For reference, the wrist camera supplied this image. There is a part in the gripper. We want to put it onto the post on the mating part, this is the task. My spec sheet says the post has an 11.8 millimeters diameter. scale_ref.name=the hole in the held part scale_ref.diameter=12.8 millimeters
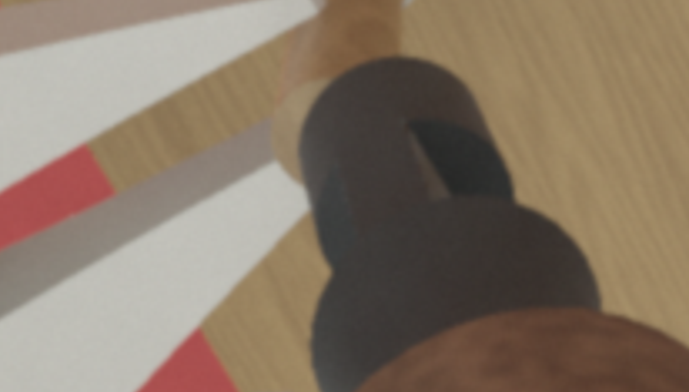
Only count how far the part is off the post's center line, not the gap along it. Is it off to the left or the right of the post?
right

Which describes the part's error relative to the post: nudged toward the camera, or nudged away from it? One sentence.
It's nudged toward the camera.

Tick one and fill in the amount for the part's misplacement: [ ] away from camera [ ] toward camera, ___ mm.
Toward camera, 1.3 mm

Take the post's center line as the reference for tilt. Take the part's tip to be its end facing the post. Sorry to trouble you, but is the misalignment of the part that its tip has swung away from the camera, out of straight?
Yes

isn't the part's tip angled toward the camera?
no

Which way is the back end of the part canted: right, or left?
It's canted right.

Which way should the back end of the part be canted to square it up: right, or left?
It should be canted left.

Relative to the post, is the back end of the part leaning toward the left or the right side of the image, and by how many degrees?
Toward the right side, 9 degrees
